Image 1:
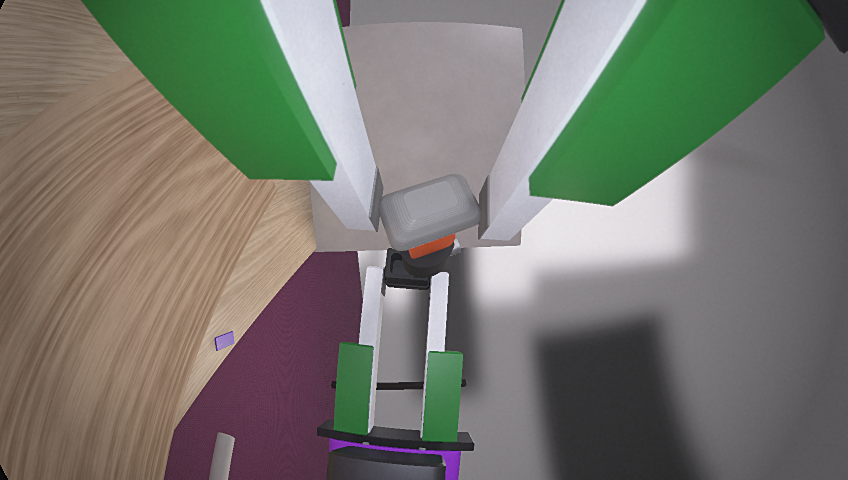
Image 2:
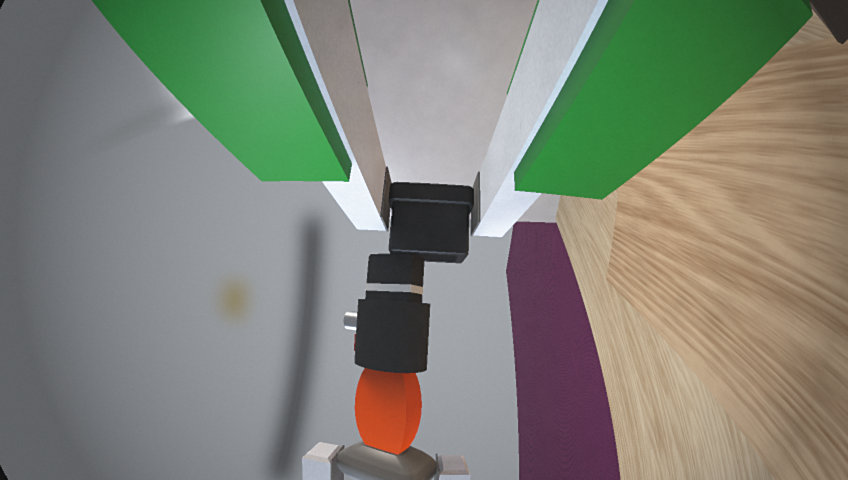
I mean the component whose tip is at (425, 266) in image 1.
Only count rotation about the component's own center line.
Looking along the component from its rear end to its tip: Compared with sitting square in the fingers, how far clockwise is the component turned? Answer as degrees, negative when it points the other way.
-25

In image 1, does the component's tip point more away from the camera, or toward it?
Away
